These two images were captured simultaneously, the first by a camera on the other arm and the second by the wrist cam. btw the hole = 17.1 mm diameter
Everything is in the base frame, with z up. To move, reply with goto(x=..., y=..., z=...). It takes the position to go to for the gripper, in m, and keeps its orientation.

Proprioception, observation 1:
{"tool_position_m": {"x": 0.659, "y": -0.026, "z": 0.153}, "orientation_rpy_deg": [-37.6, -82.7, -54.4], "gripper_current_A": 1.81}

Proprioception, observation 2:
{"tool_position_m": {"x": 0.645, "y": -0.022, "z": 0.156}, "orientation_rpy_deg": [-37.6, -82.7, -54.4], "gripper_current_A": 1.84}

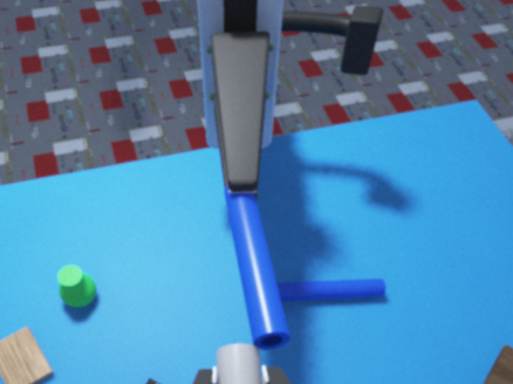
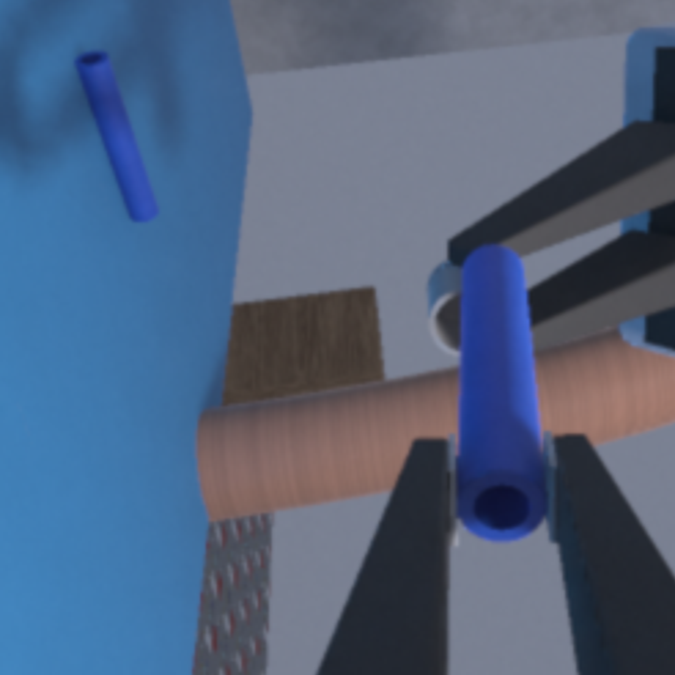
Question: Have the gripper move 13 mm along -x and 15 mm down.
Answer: goto(x=0.632, y=-0.022, z=0.141)

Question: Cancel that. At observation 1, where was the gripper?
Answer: {"x": 0.659, "y": -0.026, "z": 0.153}
